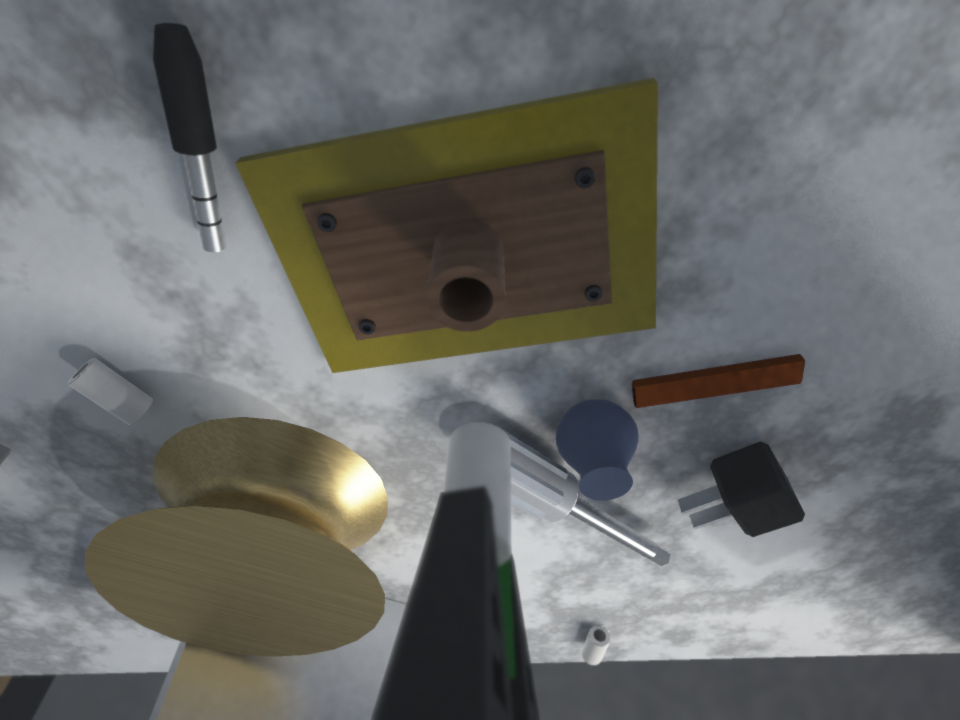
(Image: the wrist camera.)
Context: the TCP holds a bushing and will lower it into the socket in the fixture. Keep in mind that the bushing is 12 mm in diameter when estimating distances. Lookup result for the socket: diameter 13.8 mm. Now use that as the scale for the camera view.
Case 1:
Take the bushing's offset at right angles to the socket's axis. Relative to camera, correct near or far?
Near
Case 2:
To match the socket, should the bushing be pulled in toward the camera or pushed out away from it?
Pulled in
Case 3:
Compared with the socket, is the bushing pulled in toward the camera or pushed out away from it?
Pushed out
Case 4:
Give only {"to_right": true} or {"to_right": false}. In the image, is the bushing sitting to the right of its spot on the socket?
{"to_right": true}
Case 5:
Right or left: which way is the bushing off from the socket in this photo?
It's off to the right.
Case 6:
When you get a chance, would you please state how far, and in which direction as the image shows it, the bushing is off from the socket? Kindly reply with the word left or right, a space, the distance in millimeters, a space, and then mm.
right 3.9 mm
